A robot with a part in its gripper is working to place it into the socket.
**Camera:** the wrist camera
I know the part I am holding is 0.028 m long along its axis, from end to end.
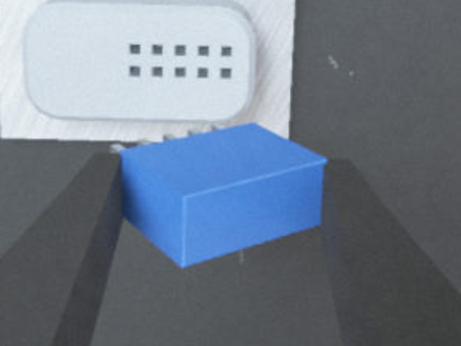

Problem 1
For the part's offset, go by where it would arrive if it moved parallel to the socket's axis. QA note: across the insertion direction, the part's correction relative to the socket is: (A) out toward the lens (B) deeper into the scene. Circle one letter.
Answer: A
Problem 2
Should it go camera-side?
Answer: Yes.
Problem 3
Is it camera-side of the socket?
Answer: No.
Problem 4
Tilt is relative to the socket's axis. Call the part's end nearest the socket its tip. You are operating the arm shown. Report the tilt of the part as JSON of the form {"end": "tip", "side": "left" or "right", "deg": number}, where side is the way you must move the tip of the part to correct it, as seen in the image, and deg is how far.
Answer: {"end": "tip", "side": "right", "deg": 33}
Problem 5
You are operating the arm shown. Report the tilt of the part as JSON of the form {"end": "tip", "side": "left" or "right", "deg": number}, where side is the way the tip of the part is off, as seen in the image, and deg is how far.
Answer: {"end": "tip", "side": "left", "deg": 33}
